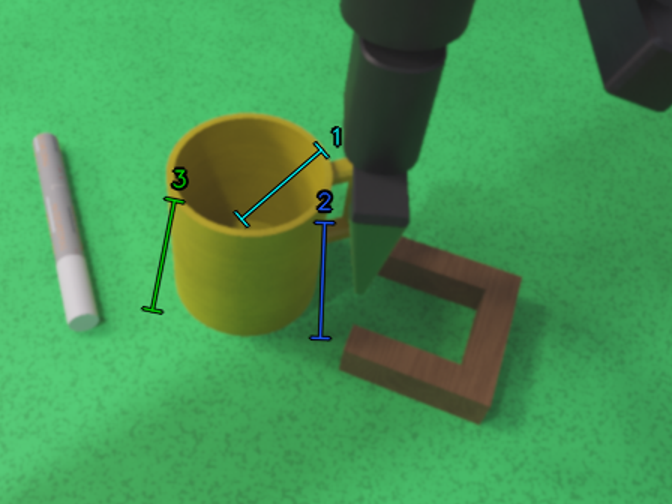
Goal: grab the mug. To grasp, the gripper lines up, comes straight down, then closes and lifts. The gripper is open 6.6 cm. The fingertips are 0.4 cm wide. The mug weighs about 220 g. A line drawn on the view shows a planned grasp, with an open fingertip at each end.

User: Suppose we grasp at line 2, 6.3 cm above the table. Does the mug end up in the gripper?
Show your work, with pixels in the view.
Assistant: Open fingertips: (320, 338) and (324, 222)
Way in: a finger hits the mug at (326, 186).
Answer: No
